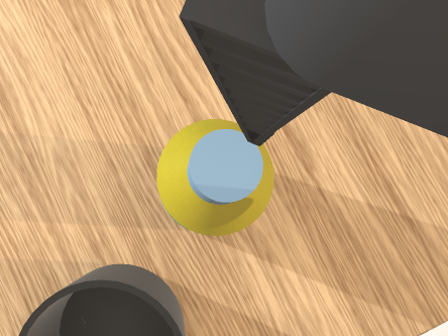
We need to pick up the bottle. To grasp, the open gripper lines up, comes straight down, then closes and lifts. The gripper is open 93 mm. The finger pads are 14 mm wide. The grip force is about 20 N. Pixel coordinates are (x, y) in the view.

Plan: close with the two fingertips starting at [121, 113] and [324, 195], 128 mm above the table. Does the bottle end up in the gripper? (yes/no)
yes
